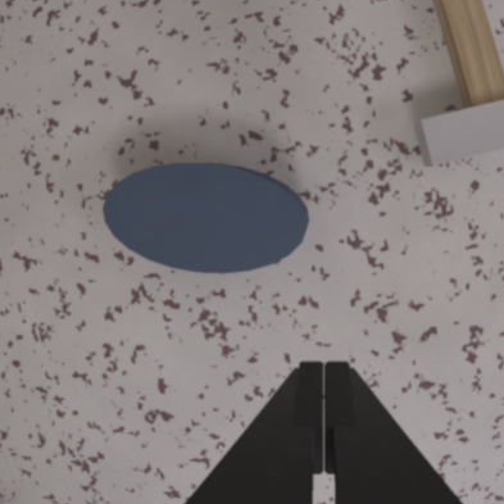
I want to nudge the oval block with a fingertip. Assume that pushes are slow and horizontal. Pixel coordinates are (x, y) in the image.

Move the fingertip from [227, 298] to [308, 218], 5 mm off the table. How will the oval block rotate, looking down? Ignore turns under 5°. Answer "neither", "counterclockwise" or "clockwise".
counterclockwise
